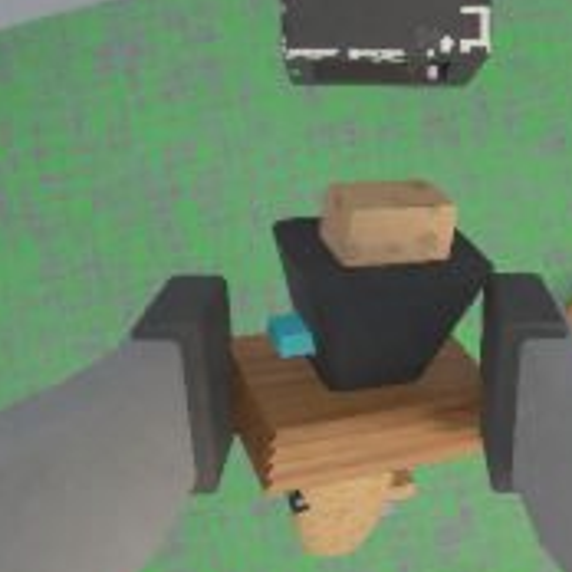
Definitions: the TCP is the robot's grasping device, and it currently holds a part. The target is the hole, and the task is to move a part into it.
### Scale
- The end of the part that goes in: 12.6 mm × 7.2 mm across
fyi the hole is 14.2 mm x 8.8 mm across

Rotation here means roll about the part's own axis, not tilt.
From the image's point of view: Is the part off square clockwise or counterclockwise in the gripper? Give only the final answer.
counterclockwise
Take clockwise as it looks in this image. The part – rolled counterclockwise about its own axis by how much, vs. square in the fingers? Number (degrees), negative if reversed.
+25
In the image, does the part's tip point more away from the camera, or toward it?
toward
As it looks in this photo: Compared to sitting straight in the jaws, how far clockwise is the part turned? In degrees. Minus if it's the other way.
-25
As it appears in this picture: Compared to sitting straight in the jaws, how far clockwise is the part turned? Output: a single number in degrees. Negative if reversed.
-25
